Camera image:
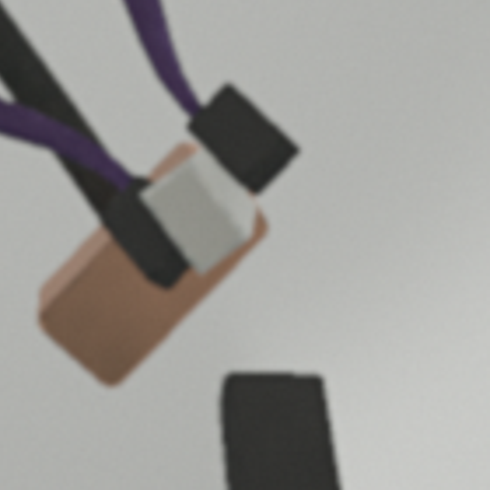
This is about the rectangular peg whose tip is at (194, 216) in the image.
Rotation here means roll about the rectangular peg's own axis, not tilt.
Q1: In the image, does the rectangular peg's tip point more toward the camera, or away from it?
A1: Toward

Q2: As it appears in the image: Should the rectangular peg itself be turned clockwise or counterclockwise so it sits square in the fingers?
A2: Counterclockwise

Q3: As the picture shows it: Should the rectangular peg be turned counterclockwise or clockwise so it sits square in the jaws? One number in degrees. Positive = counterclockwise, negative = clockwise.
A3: +10
